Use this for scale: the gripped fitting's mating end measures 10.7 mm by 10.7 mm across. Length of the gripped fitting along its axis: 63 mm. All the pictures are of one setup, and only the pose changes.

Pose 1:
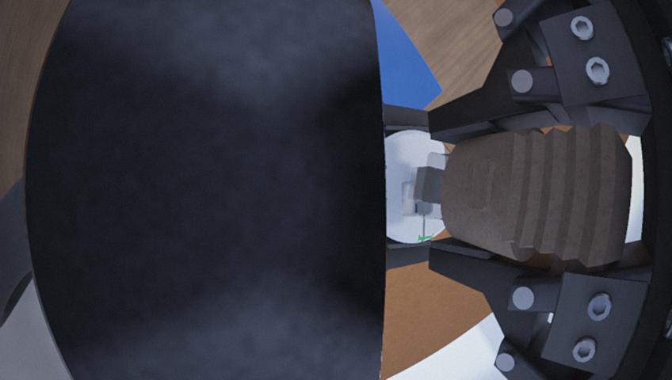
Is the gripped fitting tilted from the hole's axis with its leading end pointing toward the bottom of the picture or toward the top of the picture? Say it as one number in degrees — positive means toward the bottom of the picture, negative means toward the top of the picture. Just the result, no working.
-1.6

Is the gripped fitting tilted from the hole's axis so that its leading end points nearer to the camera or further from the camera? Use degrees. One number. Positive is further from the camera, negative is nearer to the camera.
-1.8

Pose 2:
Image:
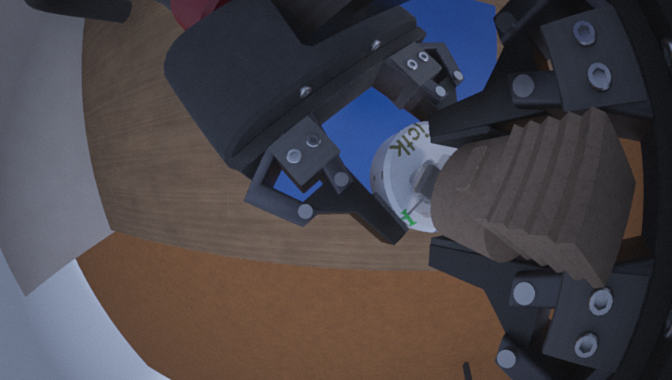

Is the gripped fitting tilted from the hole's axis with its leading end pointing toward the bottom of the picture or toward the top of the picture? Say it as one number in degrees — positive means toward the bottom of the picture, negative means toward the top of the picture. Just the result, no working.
-4.9

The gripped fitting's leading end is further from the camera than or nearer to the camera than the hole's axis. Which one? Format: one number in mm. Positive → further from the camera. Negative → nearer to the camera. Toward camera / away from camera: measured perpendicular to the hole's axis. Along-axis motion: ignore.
-1.6

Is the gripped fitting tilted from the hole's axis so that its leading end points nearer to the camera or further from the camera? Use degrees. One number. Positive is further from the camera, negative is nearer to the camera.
7.3

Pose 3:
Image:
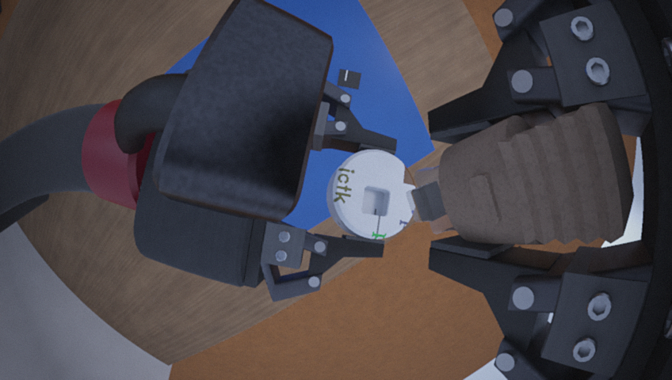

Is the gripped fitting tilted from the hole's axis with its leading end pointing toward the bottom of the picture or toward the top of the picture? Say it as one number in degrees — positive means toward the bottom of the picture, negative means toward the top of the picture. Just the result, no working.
0.0

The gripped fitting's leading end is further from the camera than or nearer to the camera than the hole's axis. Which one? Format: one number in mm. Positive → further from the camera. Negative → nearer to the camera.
4.5

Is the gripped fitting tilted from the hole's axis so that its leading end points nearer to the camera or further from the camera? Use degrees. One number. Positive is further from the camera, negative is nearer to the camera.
0.0

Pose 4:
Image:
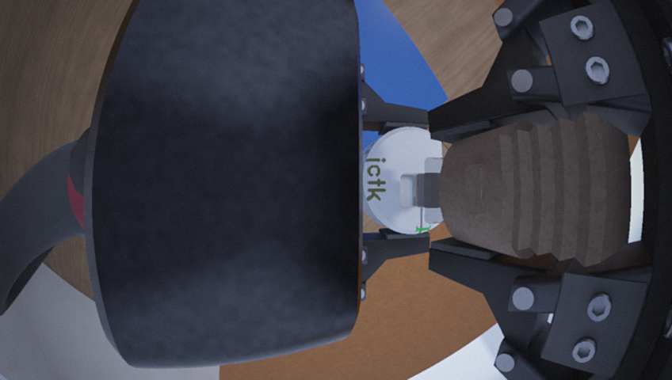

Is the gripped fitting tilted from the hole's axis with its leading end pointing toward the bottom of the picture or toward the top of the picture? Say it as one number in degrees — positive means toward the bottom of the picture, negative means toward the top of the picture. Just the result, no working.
0.0

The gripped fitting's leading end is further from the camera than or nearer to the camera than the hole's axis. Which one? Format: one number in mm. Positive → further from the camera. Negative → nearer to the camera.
0.0

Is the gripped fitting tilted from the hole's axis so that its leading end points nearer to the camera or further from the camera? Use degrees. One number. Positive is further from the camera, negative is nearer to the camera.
0.0

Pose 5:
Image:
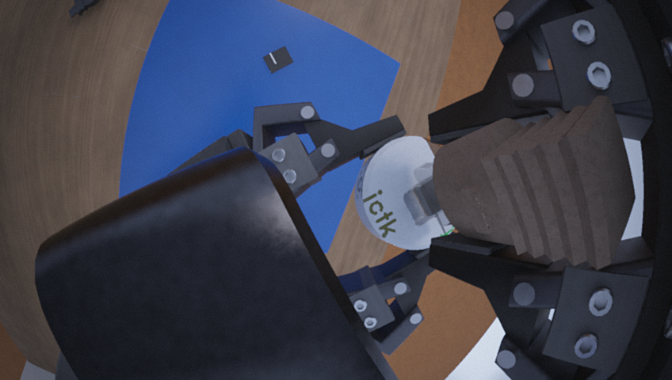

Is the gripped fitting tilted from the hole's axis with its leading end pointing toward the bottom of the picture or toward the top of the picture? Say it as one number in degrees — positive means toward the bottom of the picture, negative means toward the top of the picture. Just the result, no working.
0.0

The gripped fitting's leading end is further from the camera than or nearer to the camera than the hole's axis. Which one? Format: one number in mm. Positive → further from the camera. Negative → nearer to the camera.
0.3

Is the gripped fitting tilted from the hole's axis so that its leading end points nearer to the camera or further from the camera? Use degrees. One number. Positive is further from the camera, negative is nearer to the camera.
0.0
